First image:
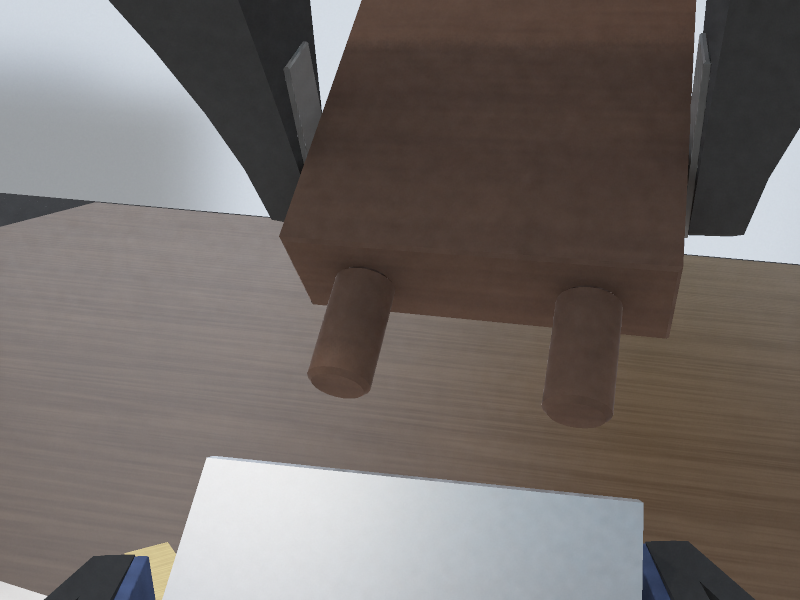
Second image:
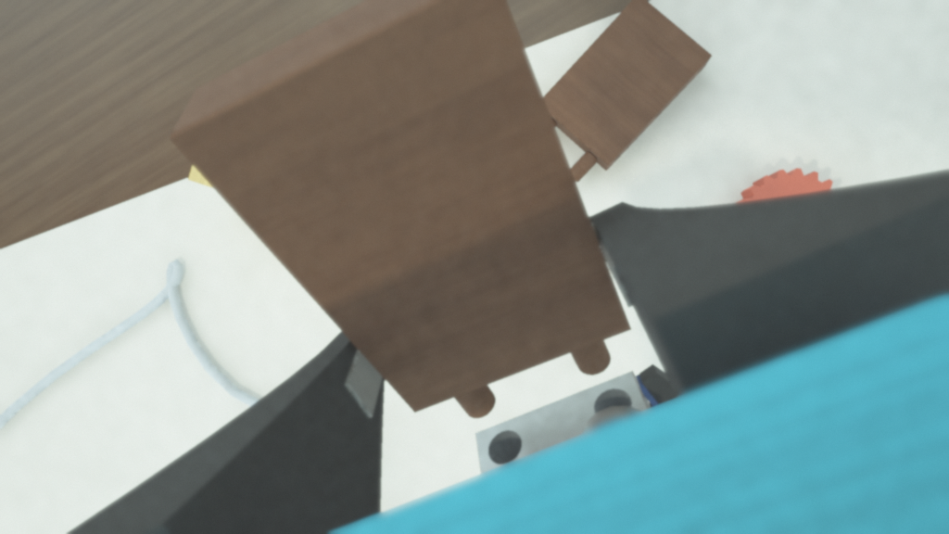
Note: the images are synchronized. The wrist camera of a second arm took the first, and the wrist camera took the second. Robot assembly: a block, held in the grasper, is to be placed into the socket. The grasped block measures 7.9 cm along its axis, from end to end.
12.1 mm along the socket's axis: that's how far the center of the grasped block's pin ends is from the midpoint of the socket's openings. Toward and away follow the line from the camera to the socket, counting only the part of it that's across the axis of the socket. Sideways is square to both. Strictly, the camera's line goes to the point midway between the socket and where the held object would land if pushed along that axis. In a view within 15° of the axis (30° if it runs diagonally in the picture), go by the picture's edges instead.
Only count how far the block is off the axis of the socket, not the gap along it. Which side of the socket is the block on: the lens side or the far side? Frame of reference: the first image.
the far side

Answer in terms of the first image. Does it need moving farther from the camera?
No.

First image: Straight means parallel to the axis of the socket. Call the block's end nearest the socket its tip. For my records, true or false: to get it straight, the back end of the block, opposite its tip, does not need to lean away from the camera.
False

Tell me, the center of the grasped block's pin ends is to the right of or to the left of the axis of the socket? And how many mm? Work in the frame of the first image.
1 mm right

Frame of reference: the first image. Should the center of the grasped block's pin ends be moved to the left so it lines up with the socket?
Yes

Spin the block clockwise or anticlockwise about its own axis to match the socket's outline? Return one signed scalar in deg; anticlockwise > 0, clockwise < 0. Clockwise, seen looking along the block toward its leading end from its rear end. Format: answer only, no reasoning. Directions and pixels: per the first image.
0
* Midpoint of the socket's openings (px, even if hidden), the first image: x=423, y=501
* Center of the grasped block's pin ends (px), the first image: x=452, y=400
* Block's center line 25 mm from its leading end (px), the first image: x=489, y=211
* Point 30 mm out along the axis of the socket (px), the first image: x=464, y=245
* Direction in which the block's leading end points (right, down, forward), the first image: [-0.21, 0.84, -0.49]
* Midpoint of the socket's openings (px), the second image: x=557, y=426
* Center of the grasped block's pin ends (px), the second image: x=536, y=384
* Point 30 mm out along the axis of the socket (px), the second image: x=500, y=345
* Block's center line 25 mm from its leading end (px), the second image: x=491, y=309
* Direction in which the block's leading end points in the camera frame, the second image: [0.40, 0.67, 0.63]
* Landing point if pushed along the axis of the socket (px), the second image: x=557, y=413
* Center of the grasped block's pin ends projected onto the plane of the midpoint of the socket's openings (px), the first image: x=435, y=513

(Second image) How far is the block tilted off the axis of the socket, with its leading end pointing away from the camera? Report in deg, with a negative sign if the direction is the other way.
2
